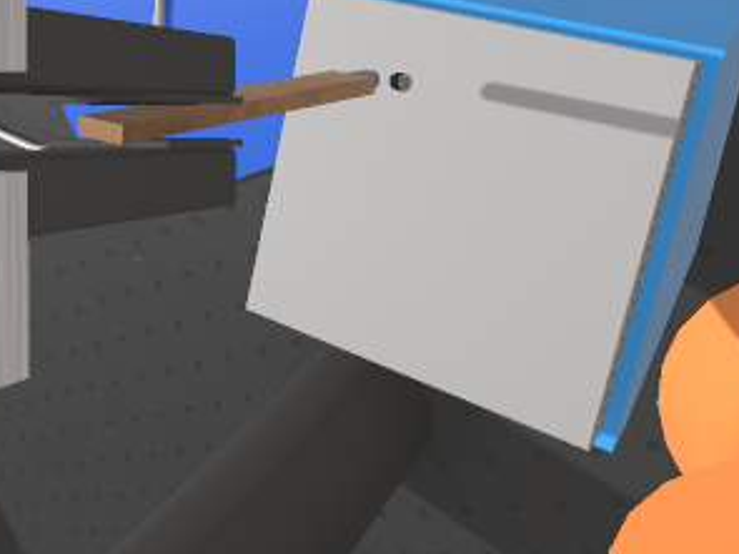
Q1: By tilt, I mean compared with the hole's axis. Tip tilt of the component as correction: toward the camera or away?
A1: As correction, the tip should be tilted 2° away from the camera.
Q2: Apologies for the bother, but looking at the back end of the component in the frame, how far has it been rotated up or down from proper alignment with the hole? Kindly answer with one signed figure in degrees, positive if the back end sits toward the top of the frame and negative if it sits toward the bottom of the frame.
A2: -6°
